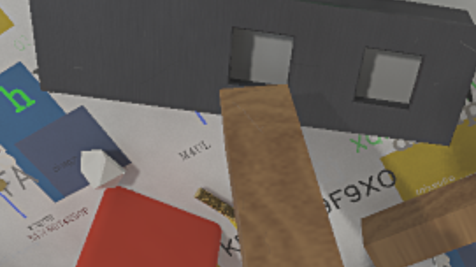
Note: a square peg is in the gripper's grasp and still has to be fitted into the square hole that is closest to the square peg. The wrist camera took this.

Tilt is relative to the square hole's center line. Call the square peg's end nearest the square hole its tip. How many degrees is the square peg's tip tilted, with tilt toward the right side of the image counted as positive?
-10°

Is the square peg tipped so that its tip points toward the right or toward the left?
Its tip points toward the left.

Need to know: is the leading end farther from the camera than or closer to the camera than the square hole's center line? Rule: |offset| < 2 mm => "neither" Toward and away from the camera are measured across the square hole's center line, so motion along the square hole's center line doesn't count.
neither

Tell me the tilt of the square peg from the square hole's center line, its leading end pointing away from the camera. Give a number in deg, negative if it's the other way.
-1

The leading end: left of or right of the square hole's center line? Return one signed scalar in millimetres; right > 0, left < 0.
0

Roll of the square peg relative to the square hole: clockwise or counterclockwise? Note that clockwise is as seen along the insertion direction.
Counterclockwise

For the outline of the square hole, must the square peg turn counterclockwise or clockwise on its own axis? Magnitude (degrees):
9° clockwise
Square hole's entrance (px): [260, 61]
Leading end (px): [255, 117]
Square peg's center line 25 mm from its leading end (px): [265, 162]
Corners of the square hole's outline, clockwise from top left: [233, 28], [293, 37], [285, 93], [228, 85]
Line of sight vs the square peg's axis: 31°
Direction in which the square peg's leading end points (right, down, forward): [-0.17, -0.70, 0.70]
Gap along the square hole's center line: 40 mm
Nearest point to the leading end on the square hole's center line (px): [254, 116]
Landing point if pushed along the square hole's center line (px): [261, 62]
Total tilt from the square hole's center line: 10°
